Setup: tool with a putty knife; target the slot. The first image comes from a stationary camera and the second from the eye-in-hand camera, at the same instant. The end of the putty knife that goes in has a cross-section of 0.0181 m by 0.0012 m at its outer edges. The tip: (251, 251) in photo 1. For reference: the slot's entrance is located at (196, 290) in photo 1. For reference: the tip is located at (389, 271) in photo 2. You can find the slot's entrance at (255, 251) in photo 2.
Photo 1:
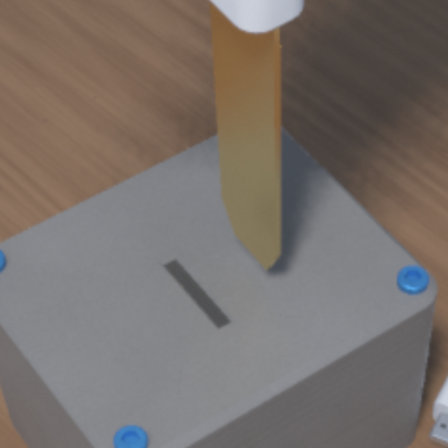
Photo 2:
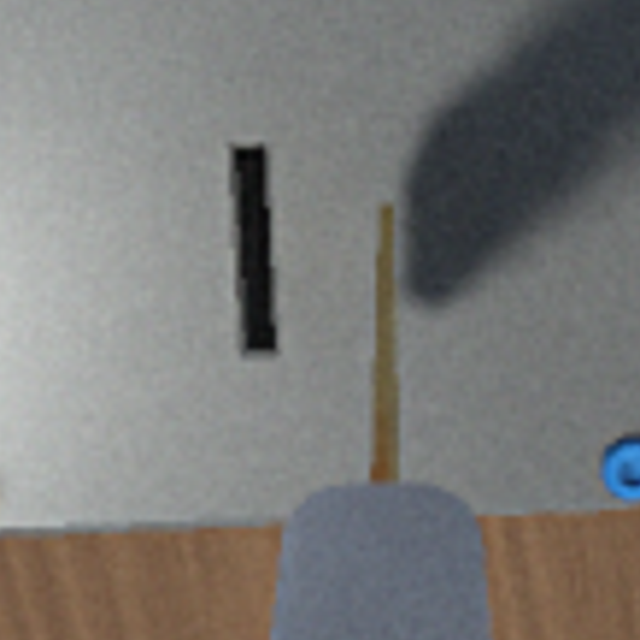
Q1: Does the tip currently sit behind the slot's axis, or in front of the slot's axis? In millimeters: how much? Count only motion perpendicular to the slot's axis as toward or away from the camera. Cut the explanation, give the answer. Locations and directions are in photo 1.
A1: Behind, 5.6 mm
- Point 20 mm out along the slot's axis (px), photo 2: (245, 318)
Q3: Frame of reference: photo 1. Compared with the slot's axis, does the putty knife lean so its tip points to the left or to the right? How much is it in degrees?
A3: 0 degrees
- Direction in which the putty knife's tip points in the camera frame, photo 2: [-0.02, -0.33, 0.94]
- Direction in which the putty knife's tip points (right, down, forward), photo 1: [0.00, 0.49, 0.87]
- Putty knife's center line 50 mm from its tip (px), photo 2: (386, 522)
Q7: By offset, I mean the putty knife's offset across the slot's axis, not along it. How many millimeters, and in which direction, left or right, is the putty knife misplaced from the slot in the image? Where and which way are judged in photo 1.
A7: 11.2 mm, right
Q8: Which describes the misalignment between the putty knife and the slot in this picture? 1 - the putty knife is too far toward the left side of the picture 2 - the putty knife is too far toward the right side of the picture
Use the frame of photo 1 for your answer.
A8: 2
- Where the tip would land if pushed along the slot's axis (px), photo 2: (387, 258)
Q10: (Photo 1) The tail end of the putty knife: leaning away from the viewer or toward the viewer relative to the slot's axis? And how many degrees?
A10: Toward, 3 degrees
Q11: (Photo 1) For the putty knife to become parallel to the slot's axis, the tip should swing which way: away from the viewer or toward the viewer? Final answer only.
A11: Toward
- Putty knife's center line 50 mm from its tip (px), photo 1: (245, 60)
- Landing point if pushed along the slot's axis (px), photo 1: (252, 266)
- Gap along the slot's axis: 4.4 mm
